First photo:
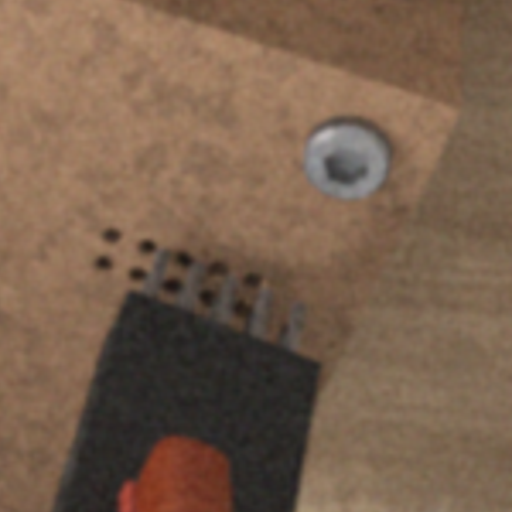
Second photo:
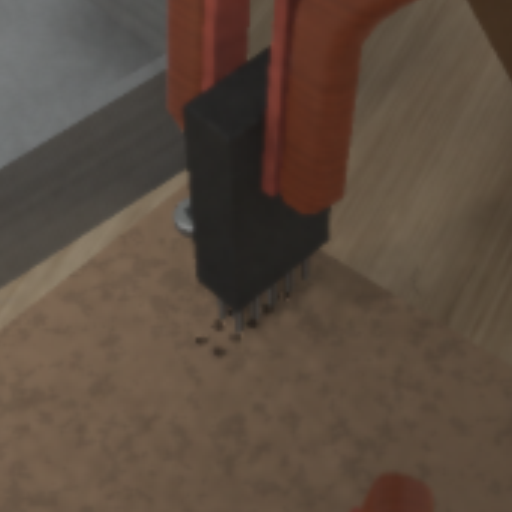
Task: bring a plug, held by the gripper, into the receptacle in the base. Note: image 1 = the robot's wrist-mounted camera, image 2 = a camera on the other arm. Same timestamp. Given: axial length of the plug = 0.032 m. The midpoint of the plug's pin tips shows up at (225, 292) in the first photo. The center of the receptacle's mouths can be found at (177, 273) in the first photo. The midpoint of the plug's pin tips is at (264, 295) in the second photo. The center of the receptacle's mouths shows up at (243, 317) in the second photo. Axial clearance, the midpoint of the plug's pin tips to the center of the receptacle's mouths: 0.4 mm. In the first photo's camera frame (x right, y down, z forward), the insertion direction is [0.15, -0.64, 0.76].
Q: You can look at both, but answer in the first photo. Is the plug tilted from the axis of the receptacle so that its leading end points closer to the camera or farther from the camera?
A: Closer

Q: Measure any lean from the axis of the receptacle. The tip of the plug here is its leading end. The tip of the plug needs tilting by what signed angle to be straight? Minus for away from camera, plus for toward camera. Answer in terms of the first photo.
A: -5°

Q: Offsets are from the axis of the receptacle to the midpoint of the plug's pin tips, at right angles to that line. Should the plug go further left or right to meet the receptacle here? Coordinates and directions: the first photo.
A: left

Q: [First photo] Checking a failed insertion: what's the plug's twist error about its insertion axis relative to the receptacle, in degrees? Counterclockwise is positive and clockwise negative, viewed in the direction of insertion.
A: -4°

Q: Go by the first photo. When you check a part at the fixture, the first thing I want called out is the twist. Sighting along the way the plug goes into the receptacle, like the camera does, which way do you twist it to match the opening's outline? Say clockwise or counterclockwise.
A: counterclockwise

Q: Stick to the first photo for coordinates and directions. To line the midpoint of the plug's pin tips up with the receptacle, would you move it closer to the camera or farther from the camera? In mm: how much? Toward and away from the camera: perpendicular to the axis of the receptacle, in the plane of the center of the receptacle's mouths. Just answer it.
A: 0 mm

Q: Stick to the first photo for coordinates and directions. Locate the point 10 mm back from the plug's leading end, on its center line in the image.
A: (200, 394)

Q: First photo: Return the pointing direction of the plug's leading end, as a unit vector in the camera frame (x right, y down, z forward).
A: [0.20, -0.69, 0.70]

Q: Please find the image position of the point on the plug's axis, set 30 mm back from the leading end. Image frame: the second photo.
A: (260, 98)

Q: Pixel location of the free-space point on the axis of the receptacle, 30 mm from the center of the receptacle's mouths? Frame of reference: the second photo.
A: (219, 104)

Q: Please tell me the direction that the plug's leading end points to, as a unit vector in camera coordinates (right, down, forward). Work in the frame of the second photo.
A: [-0.05, 0.54, 0.84]

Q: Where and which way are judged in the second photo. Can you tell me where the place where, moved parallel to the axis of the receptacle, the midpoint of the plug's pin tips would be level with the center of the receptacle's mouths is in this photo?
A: (264, 298)

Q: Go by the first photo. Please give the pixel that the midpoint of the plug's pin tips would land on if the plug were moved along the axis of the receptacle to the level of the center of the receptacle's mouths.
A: (226, 288)

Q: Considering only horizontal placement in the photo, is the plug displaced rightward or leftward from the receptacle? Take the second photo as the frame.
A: It's displaced rightward.

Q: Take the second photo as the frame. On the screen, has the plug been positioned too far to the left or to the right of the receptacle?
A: It has been positioned too far to the right.
